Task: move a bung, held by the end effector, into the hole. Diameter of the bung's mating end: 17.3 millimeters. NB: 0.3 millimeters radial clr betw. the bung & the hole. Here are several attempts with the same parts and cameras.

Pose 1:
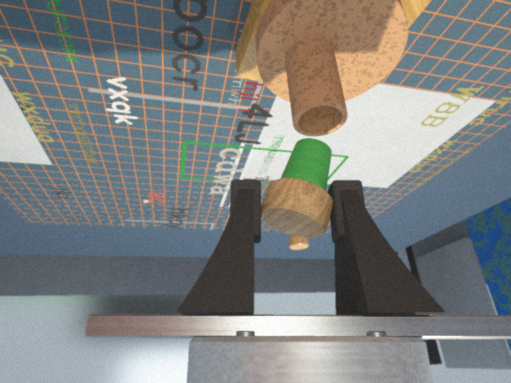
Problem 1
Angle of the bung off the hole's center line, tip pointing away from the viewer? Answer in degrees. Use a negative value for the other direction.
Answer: +6
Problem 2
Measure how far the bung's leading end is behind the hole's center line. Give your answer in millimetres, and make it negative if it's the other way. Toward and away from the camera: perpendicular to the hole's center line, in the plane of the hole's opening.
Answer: -1.2
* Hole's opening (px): [319, 120]
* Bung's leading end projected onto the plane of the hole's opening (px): [308, 120]
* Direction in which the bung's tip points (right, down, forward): [0.30, -0.85, 0.43]

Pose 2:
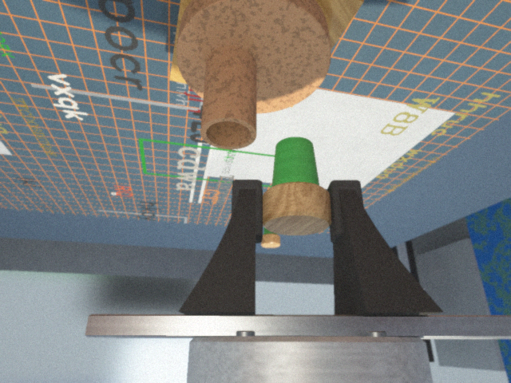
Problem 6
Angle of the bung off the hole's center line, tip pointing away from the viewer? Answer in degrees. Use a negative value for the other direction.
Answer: 0
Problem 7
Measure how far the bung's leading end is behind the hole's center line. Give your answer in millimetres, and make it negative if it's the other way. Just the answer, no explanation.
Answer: -0.2
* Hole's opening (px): [228, 134]
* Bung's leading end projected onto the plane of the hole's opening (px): [293, 134]
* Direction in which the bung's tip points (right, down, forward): [0.02, -0.91, 0.41]

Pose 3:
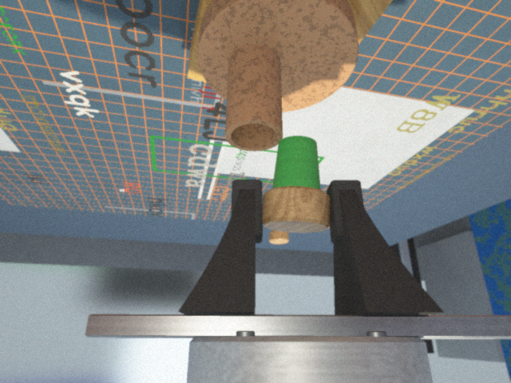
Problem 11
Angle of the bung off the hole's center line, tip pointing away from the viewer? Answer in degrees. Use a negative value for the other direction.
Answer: -6
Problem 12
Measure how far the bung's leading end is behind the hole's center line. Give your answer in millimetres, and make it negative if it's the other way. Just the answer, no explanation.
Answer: +1.2
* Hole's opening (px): [254, 136]
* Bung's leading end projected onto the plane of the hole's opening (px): [297, 137]
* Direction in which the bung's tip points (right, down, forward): [0.06, -0.96, 0.27]
